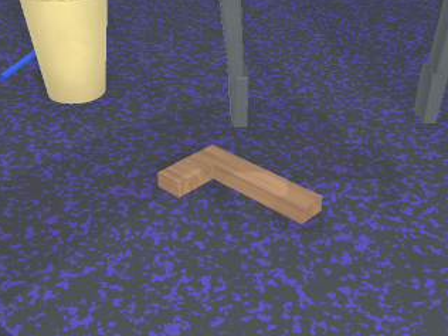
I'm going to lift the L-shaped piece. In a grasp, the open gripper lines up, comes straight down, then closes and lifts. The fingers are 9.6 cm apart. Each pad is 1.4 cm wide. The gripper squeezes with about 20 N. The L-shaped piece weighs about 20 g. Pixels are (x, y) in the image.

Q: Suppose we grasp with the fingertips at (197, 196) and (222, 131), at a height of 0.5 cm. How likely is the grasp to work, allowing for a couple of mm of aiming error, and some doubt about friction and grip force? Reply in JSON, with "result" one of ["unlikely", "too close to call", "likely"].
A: {"result": "likely"}
